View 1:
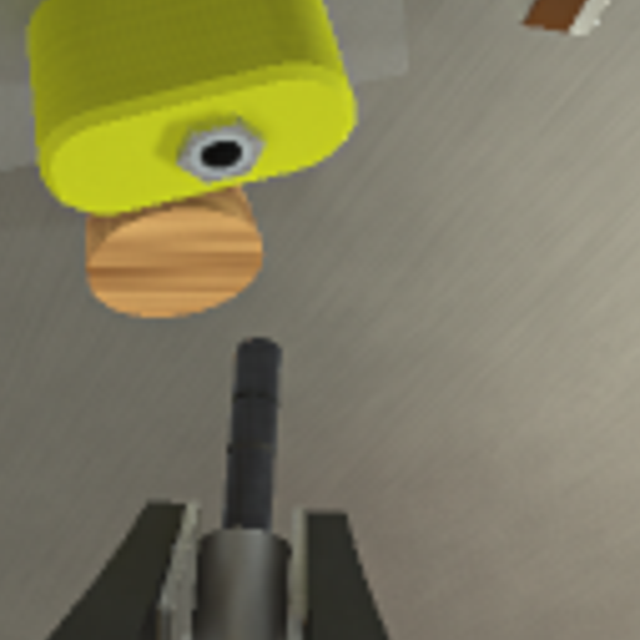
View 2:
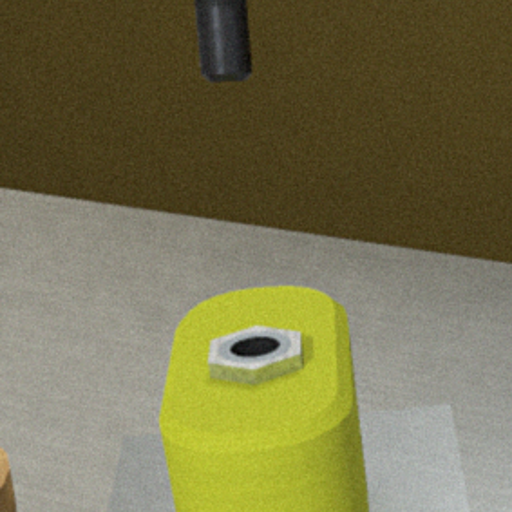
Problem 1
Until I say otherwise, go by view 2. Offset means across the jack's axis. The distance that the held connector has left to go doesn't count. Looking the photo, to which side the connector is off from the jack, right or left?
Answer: Right

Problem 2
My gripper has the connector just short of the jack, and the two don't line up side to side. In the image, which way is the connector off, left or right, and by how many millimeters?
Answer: Right, 1.5 mm

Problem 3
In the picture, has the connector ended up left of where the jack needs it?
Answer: No

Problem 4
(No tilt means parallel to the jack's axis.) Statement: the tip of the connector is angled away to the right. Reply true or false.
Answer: false

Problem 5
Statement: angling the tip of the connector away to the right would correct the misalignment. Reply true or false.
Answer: true

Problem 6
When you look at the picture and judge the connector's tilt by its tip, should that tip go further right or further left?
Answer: The tip should go further right.

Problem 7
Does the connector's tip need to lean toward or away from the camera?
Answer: It needs to lean away from the camera.
